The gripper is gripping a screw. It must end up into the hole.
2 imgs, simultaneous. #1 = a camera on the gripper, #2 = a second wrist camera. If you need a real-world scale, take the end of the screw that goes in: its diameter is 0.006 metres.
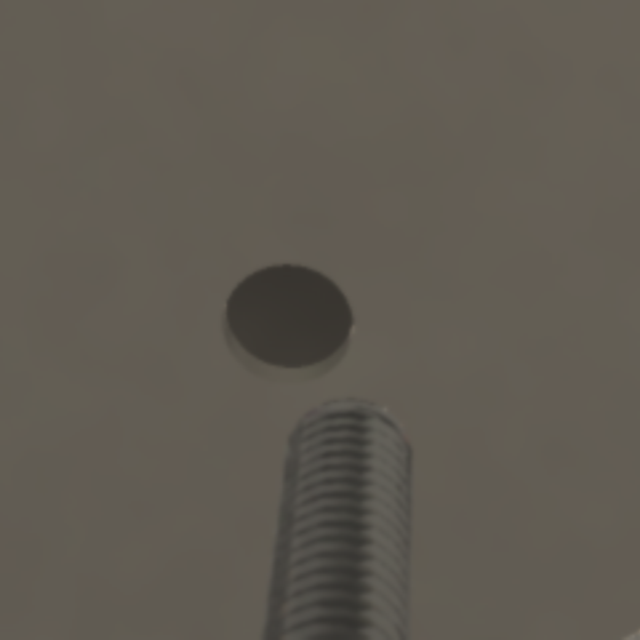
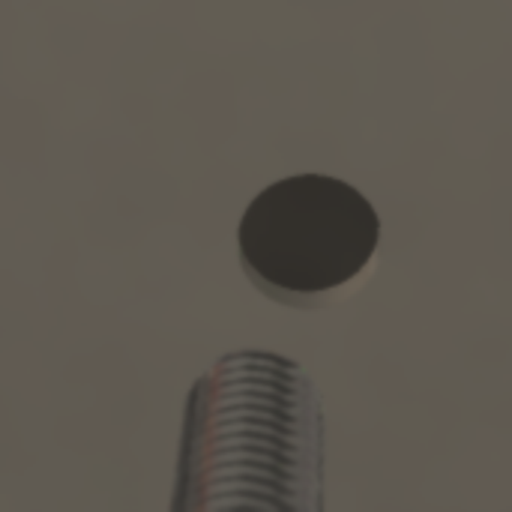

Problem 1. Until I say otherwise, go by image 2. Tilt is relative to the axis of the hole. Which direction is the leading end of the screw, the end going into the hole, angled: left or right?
right
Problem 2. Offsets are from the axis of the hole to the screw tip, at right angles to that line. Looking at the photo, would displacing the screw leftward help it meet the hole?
No
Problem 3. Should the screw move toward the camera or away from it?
toward
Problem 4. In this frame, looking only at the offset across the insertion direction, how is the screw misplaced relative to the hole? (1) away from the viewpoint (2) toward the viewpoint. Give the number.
1
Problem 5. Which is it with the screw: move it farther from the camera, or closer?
Move it closer to the camera, 3 mm.
